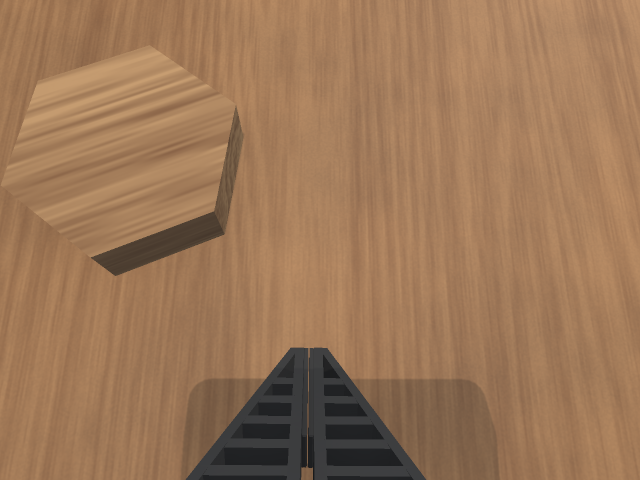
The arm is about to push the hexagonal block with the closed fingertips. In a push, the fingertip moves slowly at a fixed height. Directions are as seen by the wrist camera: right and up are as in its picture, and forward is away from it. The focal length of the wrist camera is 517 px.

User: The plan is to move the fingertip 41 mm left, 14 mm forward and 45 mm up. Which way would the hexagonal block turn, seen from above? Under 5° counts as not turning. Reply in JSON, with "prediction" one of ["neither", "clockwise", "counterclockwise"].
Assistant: {"prediction": "neither"}

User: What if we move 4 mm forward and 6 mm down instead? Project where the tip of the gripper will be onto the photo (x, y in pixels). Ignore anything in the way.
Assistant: (309, 380)
